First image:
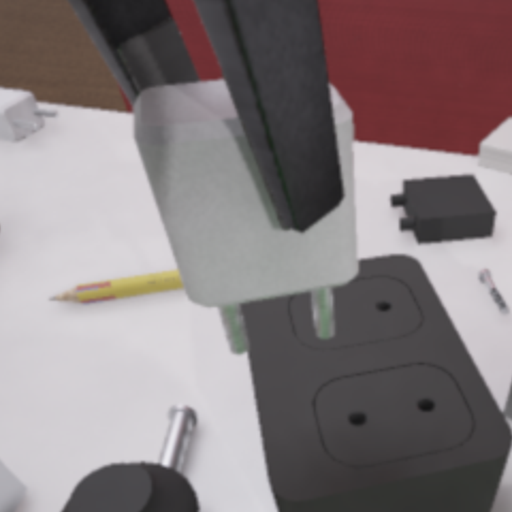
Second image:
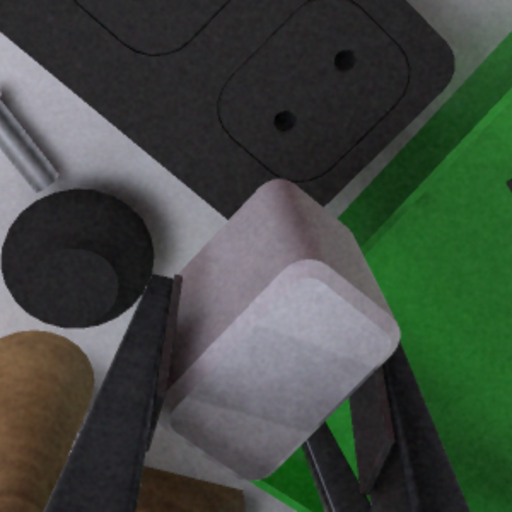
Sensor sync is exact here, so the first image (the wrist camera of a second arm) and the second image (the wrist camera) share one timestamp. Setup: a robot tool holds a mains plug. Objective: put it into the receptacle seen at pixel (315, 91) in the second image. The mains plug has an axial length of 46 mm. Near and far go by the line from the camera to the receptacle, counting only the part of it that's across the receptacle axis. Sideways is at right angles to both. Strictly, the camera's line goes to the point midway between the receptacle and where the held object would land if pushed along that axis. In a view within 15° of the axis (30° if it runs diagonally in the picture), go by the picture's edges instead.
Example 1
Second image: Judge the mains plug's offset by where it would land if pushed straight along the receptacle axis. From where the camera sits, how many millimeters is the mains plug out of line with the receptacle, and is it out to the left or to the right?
24 mm, to the left

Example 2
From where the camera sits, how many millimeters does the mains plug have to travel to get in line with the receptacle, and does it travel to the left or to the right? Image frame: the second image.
24 mm, to the right

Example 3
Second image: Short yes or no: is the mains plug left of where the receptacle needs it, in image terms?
Yes

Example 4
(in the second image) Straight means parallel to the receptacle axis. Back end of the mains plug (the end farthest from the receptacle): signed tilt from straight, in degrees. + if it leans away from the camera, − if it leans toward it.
-2°

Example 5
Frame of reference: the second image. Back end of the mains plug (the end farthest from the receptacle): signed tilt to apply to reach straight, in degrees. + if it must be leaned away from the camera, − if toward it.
2°

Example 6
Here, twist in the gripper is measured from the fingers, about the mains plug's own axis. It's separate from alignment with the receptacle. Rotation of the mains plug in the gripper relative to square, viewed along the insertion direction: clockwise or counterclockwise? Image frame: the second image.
Clockwise

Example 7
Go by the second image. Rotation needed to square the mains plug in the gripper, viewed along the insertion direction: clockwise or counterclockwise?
Counterclockwise

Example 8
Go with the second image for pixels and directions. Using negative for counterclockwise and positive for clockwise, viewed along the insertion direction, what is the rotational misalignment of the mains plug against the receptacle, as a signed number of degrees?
-2°

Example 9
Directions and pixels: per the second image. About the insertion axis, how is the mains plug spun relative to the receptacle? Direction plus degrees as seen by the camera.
CCW 2°

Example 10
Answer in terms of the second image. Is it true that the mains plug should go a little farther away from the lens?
No
